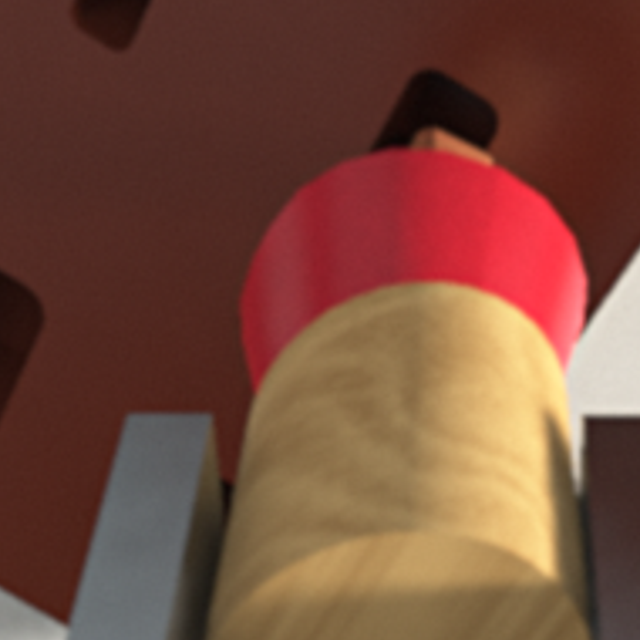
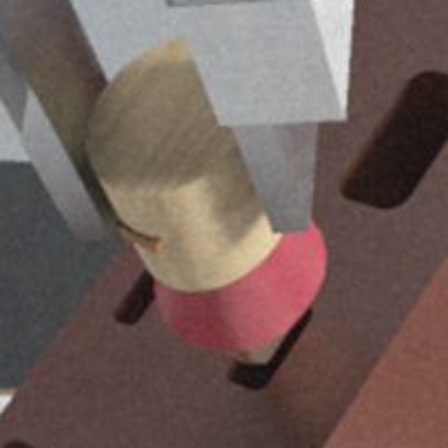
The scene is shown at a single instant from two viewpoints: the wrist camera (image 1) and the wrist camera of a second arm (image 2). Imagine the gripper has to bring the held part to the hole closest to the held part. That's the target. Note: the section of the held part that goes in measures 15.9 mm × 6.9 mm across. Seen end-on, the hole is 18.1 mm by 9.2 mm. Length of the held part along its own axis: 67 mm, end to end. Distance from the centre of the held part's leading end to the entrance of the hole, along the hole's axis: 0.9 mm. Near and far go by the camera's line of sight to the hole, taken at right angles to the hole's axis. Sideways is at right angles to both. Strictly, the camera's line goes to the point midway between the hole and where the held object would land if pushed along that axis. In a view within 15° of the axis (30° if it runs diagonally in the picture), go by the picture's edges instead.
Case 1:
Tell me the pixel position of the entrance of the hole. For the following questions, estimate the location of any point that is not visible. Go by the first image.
(417, 167)

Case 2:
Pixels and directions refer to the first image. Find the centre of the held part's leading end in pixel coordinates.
(419, 173)

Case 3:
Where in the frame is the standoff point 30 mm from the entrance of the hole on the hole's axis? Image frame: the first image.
(321, 304)

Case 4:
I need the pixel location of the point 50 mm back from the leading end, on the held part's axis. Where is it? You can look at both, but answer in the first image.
(401, 520)

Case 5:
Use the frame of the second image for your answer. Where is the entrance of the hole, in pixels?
(269, 343)

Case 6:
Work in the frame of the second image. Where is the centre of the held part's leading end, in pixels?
(269, 341)

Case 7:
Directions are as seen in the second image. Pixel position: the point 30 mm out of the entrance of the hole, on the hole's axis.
(194, 240)

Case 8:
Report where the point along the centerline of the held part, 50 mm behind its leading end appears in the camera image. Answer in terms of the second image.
(201, 181)

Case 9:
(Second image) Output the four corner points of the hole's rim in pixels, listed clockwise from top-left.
(278, 294), (318, 309), (261, 394), (221, 378)

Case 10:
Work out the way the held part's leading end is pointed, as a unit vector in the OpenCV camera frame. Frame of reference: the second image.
[0.18, 0.49, 0.85]

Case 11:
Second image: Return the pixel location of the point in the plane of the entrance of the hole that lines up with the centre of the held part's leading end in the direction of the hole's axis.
(271, 344)

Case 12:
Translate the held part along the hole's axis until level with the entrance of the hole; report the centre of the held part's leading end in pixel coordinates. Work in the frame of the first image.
(421, 170)

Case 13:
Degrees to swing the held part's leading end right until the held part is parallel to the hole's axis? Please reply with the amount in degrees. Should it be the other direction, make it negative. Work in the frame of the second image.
6.5

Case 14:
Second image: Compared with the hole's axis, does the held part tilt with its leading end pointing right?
No

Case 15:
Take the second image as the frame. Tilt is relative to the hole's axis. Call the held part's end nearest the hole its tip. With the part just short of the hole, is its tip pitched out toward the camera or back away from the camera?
Back away from the camera

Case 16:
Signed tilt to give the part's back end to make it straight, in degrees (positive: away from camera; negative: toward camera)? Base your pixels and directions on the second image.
+12.6°

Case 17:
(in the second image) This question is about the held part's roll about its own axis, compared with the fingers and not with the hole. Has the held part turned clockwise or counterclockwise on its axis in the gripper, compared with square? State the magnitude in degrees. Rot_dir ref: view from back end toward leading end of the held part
Clockwise, 28.7°

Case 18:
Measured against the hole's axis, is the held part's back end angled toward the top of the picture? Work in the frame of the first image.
No

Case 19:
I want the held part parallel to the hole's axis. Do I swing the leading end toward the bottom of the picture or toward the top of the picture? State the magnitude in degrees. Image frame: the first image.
Down, 6.5°
